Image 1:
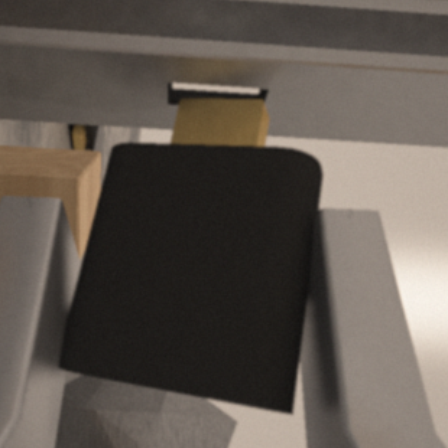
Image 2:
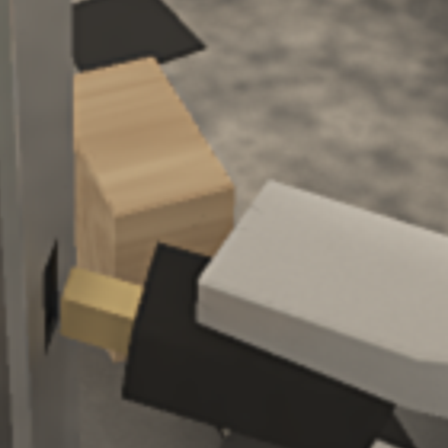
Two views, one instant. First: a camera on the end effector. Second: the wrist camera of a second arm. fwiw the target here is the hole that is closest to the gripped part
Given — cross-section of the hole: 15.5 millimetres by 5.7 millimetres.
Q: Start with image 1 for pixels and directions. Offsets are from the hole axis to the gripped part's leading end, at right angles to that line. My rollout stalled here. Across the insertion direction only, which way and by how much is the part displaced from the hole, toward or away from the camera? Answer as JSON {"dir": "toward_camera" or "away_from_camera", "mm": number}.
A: {"dir": "toward_camera", "mm": 1}
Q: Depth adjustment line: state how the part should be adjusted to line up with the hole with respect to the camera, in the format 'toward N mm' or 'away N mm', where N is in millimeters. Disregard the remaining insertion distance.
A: away 1 mm
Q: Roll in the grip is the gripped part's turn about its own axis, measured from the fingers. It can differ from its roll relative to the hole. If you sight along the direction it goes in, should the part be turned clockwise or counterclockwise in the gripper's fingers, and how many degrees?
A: Clockwise, 18.6 degrees
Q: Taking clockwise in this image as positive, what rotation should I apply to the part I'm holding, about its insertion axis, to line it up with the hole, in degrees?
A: +20.6°
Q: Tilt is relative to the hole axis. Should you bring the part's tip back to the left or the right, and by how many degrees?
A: The left, 8.2°
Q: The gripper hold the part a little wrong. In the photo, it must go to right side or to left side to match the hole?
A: Left side
